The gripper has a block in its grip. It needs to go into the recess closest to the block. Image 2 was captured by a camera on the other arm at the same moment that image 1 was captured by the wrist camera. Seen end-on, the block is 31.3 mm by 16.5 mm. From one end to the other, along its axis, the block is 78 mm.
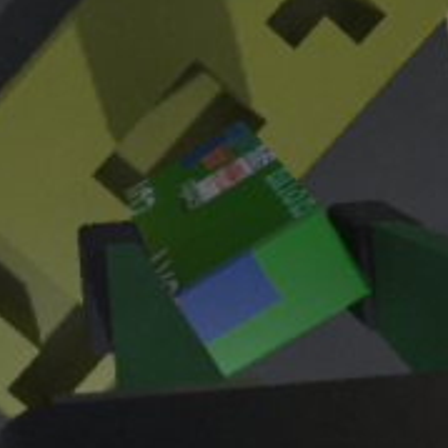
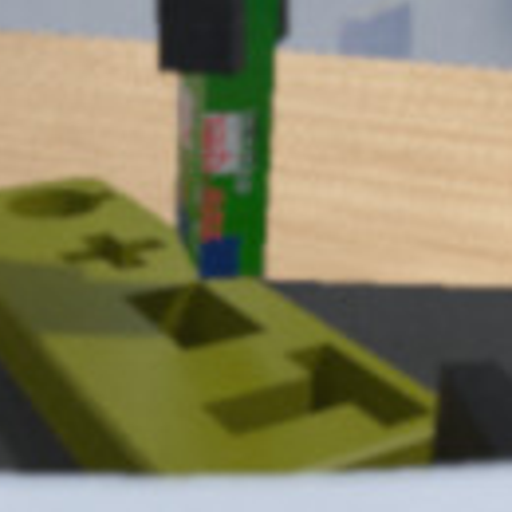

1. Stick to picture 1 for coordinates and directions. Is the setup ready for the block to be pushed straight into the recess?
No. Tilt the block's back end 3° to the right and 4° toward the top of the picture, pivoting on its leading end. Twist it 16° anticlockwise, as seen from its back end. Move the block 3.0 mm to the left and 6.2 mm toward the top of the picture. Then slide it straight in.
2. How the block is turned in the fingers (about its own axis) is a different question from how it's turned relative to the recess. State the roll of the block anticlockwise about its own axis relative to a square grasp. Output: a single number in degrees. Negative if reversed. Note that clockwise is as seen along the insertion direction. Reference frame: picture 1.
29
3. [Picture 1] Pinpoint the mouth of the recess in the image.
x=179, y=148
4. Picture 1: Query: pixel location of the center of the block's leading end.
x=202, y=184
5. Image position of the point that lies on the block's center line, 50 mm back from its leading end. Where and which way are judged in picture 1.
x=234, y=248
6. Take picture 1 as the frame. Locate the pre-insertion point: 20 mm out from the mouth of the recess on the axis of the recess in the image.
x=192, y=160
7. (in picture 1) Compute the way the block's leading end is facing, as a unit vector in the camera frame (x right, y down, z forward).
[0.03, -0.15, 0.99]
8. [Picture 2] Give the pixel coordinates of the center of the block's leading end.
x=217, y=253
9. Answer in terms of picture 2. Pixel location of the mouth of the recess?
x=191, y=313
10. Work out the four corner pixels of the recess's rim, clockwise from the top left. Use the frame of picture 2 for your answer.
x=120, y=296, x=198, y=280, x=269, y=331, x=184, y=351
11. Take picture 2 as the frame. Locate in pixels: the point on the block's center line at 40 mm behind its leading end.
x=223, y=103
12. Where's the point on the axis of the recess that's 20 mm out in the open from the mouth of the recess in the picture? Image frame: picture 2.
x=191, y=241
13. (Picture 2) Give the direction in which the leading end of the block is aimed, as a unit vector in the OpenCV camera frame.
[-0.01, 0.95, 0.30]
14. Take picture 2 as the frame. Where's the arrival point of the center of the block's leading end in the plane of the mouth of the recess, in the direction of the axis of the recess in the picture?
x=218, y=312
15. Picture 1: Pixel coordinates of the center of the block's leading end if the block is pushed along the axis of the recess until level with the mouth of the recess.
x=191, y=173
